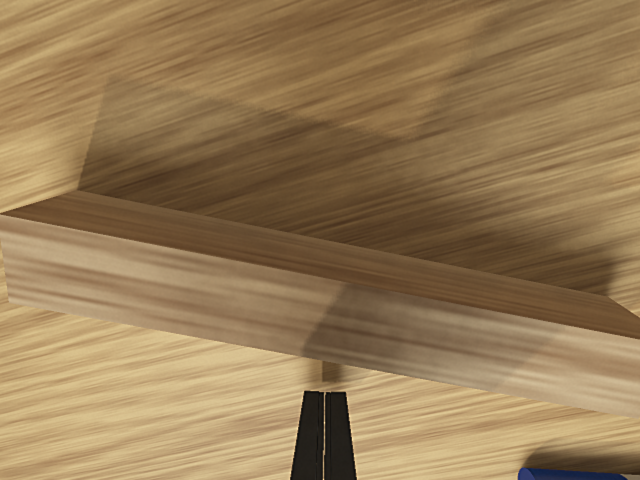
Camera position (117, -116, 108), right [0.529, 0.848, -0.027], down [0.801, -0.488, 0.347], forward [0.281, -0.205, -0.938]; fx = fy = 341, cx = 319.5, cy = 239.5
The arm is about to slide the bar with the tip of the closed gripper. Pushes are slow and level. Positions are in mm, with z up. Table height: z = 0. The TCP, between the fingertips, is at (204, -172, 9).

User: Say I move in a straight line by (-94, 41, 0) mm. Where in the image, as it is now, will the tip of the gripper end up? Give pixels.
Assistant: (272, 118)

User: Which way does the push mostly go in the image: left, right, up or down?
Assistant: up

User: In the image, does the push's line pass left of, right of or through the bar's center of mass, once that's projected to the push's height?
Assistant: Left of it

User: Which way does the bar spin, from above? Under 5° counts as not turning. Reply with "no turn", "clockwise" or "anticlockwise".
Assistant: clockwise

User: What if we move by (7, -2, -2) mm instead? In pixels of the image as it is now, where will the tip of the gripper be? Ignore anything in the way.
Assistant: (331, 417)
